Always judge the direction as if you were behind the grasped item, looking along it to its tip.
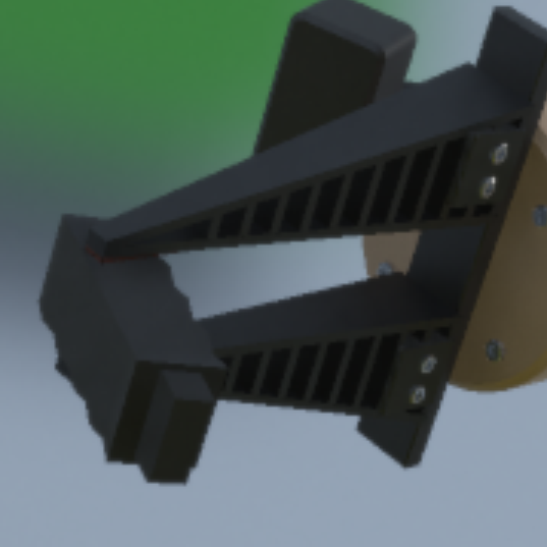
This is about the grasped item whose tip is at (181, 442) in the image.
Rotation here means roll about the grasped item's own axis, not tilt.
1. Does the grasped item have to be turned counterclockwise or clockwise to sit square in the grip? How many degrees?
clockwise, 2 degrees

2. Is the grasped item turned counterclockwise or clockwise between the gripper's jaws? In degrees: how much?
counterclockwise, 2 degrees
